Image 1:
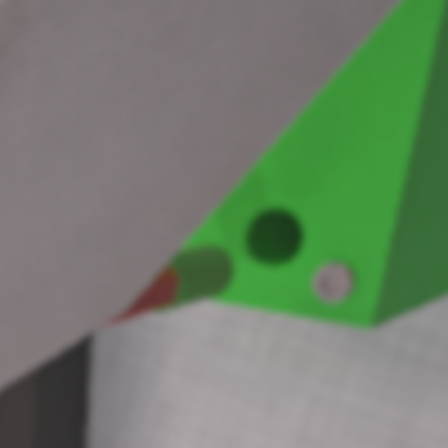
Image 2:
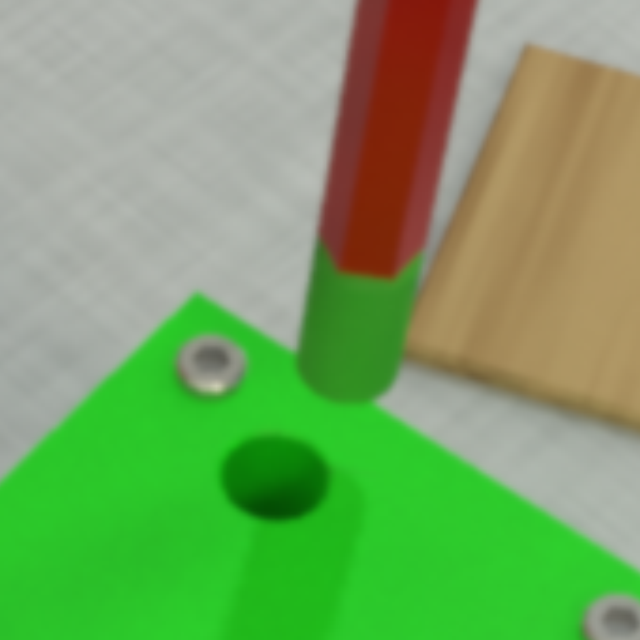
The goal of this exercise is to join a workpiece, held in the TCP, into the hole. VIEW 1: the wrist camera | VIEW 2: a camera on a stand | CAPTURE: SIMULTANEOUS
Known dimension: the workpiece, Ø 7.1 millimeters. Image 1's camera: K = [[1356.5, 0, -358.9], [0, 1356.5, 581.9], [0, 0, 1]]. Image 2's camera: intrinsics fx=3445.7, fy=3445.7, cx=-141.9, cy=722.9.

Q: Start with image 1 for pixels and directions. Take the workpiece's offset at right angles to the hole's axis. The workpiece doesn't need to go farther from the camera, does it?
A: No, it doesn't.
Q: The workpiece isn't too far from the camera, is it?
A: Yes, it is.
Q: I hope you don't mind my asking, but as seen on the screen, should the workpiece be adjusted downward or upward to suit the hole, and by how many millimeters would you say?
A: Upward, 1.6 mm
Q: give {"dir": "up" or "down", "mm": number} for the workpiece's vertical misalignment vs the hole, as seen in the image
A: {"dir": "down", "mm": 1.6}
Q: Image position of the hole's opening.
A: (273, 238)
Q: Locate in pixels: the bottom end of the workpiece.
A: (211, 270)
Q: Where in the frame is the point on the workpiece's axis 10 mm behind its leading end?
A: (172, 280)
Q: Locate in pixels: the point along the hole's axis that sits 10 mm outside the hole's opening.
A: (238, 248)
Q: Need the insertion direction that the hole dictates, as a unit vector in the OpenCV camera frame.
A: [0.74, -0.29, 0.61]
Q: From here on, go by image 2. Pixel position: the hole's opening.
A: (274, 475)
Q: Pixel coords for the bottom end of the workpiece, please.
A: (345, 371)
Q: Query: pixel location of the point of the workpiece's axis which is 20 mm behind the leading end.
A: (381, 183)
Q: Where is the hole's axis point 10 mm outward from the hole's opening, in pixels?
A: (287, 388)
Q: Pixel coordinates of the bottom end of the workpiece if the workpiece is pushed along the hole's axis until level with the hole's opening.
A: (329, 468)
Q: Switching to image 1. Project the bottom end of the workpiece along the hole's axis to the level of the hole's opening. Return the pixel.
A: (251, 257)
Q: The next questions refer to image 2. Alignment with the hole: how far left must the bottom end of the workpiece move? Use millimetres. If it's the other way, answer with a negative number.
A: 3.7
